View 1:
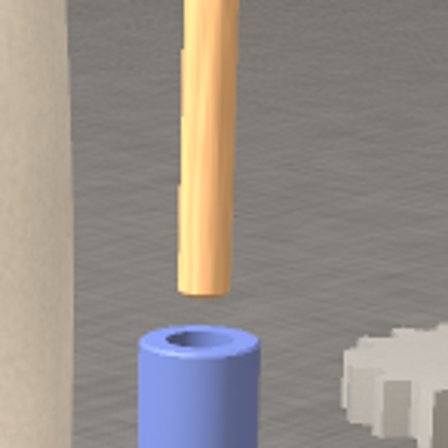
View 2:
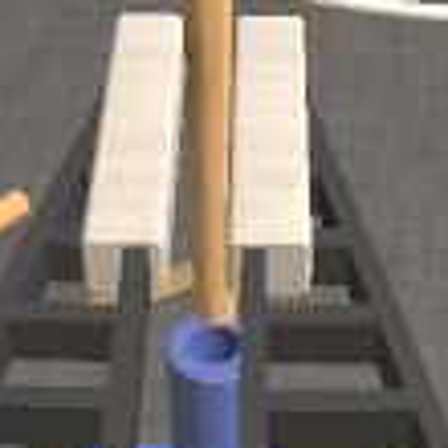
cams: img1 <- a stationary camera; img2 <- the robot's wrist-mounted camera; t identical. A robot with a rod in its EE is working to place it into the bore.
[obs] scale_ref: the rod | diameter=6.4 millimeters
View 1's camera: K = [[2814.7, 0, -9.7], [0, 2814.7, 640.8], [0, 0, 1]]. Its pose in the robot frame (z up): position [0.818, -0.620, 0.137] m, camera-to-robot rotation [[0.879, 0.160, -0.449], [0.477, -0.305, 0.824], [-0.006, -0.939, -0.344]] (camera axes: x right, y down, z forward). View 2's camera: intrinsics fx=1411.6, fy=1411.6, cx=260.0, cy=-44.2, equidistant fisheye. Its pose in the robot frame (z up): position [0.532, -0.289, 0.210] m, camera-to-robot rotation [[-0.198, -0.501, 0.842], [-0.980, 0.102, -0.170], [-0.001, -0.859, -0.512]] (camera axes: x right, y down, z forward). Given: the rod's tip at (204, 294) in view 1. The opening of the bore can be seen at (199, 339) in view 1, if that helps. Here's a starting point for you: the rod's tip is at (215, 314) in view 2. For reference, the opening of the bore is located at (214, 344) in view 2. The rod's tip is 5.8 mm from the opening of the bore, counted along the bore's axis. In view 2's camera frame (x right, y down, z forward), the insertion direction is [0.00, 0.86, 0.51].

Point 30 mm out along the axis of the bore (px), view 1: (205, 93)
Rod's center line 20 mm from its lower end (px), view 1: (208, 130)
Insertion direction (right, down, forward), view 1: [0.01, 0.94, 0.34]
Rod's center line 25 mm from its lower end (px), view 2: (212, 186)
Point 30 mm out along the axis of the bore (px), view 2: (209, 195)
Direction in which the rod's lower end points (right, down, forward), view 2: [0.00, 0.86, 0.51]
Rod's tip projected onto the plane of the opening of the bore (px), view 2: (216, 341)
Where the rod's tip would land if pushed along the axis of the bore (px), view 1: (203, 340)
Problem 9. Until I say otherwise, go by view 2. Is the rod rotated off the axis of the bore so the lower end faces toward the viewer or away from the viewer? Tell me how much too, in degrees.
0°
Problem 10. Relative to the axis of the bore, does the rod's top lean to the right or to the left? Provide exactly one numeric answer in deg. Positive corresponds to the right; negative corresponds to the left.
0
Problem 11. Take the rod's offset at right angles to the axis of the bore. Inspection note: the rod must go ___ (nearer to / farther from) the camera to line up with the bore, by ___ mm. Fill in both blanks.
Nearer to, 0.7 mm
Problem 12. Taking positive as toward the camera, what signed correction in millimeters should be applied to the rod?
+0.7 mm
